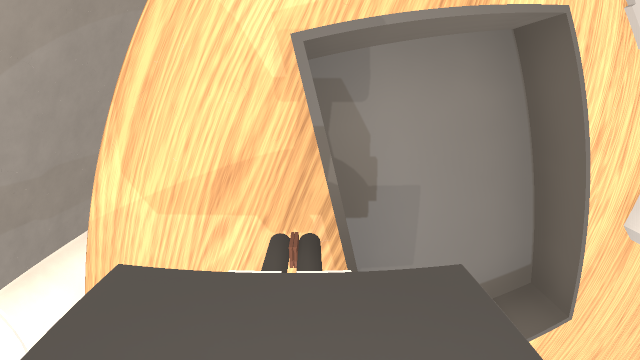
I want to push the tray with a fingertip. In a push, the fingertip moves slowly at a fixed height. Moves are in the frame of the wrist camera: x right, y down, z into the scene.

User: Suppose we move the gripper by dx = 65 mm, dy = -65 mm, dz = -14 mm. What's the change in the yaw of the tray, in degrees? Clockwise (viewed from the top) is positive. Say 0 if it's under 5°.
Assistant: 32

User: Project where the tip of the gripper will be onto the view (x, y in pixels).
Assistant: (420, 117)

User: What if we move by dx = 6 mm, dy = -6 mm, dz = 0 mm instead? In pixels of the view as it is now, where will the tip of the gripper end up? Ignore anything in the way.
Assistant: (305, 230)

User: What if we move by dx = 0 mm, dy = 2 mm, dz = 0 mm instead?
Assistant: (295, 245)
